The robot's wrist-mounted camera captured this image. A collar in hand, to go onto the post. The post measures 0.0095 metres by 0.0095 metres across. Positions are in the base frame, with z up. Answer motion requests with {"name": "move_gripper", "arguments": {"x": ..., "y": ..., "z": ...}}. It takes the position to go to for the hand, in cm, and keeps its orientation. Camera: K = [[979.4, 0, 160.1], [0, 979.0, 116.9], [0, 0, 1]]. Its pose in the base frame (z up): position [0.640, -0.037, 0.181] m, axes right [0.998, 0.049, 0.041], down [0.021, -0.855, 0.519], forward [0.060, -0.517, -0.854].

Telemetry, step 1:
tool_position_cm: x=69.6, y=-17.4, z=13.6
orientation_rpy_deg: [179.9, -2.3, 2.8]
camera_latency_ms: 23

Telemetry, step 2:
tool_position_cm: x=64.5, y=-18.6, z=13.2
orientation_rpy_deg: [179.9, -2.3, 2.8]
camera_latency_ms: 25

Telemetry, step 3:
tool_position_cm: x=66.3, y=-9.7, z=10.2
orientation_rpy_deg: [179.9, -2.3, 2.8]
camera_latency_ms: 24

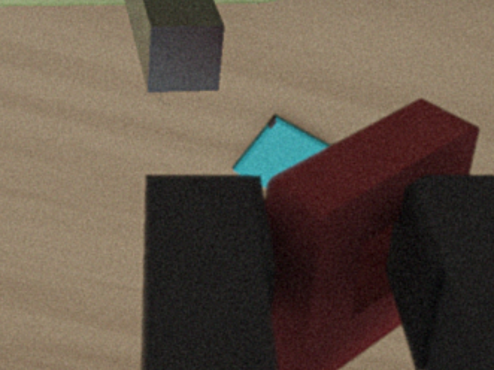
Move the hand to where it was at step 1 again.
{"name": "move_gripper", "arguments": {"x": 69.6, "y": -17.4, "z": 13.6}}
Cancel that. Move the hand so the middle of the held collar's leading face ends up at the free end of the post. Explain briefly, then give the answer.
Now at x=66.3, y=-9.7, z=10.2
Move by x=-1.5, y=0.5, z=-2.7
x: 66.3 - 1.5 = 64.8
y: -9.7 + 0.5 = -9.2
z: 10.2 - 2.7 = 7.5
So: {"name": "move_gripper", "arguments": {"x": 64.8, "y": -9.2, "z": 7.5}}
